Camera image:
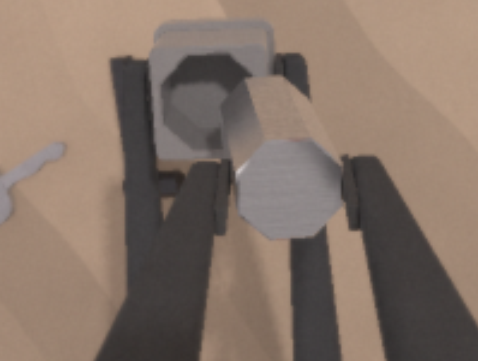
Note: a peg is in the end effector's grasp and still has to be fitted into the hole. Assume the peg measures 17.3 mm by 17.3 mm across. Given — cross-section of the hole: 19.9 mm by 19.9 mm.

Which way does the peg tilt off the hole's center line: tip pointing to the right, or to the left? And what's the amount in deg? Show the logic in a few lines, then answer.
Tip at (264, 119)
30 mm back along its center line: (285, 175)
If it were straight, that would be at (262, 165)
The difference has a component of 22.5 px to the right
At about 6.06 px/mm, that's 22.5 / 6.06 = 3.7 mm
Its back end leans asin(3.7 / 30) = 7° that way, so its tip points to the left
=> 7 degrees left
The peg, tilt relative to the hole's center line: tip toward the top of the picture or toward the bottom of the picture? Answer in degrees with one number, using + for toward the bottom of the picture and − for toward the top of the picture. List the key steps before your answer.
Tip at (264, 119)
30 mm back along its center line: (285, 175)
If it were straight, that would be at (262, 165)
The difference has a component of 10.4 px toward the bottom of the picture
At about 5.77 px/mm, that's 10.4 / 5.77 = 1.8 mm
Its back end leans asin(1.8 / 30) = 3° that way, so its tip points toward the top of the picture
=> -3
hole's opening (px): (210, 103)
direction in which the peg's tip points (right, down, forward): [-0.10, -0.35, 0.93]
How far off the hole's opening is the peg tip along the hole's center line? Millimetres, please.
Hard to tell when looking along the axis: probably 1 to 22 mm. A side view would help.
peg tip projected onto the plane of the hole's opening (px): (264, 108)
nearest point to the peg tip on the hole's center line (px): (207, 114)
